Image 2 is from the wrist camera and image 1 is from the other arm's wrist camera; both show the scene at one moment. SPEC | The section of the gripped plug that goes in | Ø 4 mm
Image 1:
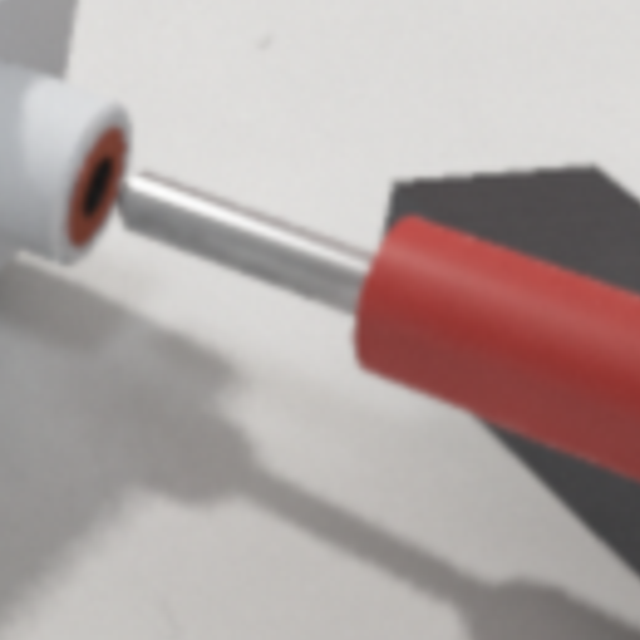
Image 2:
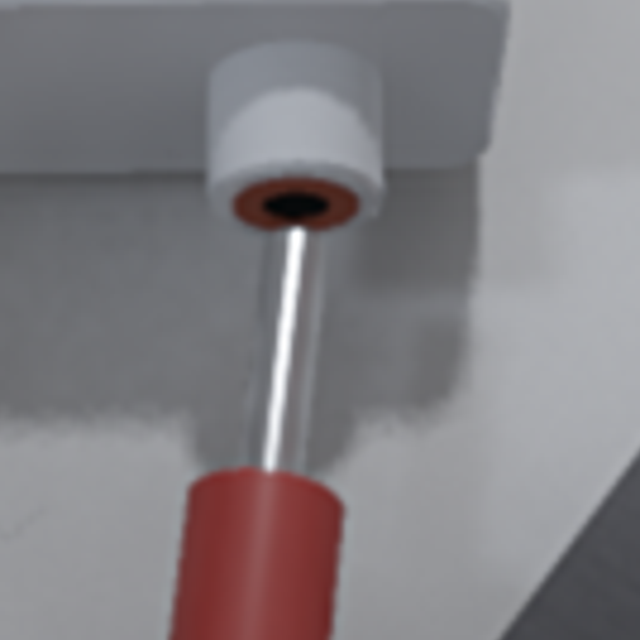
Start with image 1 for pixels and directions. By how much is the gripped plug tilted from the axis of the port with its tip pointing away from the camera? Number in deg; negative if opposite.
8
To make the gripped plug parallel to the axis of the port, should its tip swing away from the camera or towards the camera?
Towards
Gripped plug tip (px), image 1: (129, 197)
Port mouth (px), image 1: (97, 186)
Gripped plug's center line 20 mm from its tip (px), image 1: (422, 306)
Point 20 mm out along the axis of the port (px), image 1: (398, 303)
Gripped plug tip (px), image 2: (296, 237)
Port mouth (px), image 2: (296, 205)
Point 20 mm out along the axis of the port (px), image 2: (299, 508)
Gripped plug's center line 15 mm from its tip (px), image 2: (271, 456)
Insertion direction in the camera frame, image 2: [0.00, -0.94, 0.34]
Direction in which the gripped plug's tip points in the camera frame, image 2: [0.12, -0.91, 0.41]
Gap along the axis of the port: 2 mm
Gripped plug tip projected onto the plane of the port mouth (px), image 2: (296, 204)
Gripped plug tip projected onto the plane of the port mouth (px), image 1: (97, 185)
